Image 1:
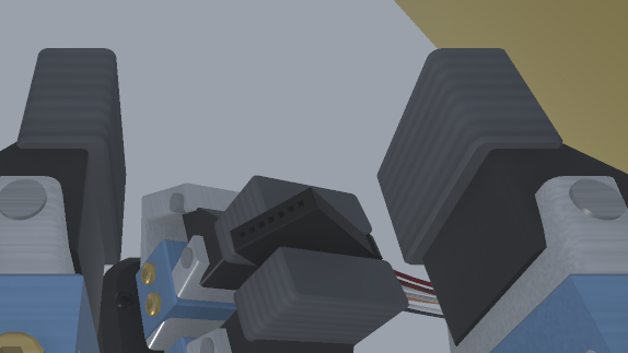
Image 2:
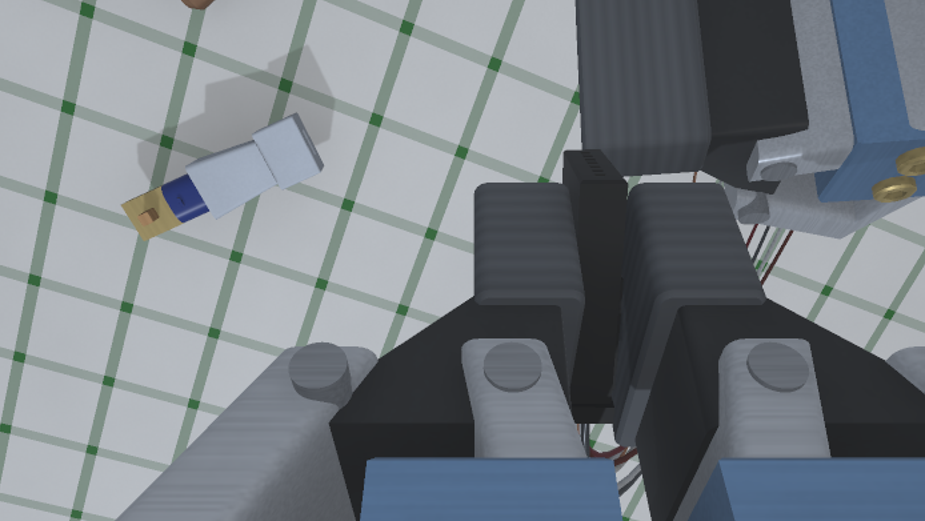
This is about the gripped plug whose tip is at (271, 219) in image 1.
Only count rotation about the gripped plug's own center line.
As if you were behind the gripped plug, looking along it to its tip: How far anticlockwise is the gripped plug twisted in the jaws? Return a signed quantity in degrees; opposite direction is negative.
2

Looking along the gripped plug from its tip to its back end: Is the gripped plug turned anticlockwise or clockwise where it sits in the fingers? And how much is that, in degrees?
Clockwise, 2°

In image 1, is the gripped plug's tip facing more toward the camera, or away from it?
Toward

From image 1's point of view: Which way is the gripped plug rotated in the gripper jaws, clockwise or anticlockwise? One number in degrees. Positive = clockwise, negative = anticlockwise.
2
